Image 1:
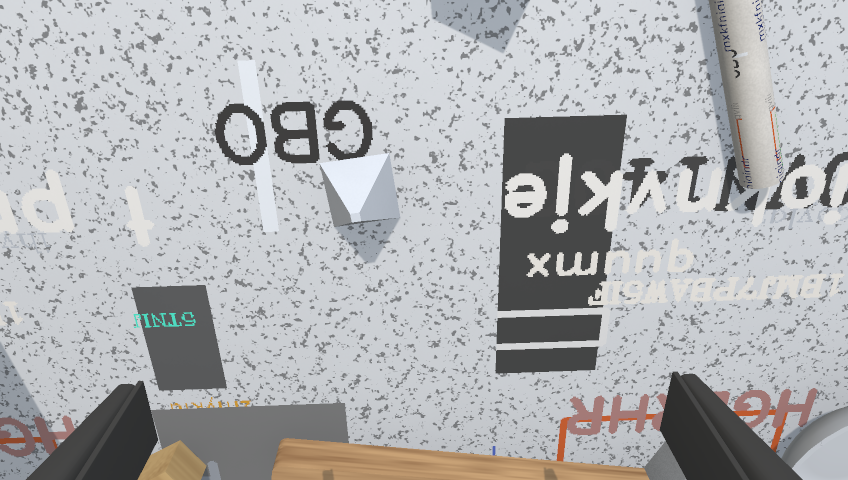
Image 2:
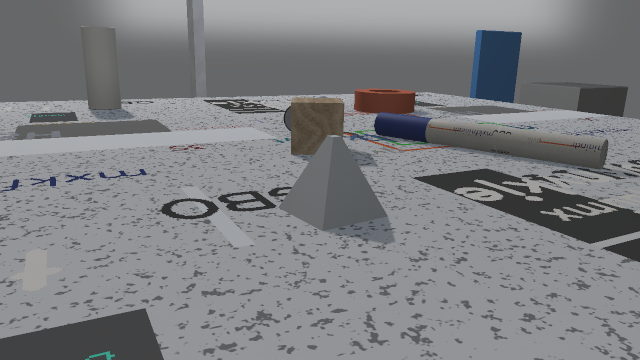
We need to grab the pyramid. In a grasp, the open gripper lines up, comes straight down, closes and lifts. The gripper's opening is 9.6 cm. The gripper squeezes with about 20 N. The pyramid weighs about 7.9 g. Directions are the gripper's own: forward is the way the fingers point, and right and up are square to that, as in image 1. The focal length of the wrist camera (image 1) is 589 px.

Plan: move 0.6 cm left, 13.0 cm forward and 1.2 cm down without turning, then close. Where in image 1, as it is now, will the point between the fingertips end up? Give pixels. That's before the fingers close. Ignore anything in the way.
(394, 203)

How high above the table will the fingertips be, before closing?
1.3 cm

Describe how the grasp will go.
It's held firmly, and lifts cleanly.
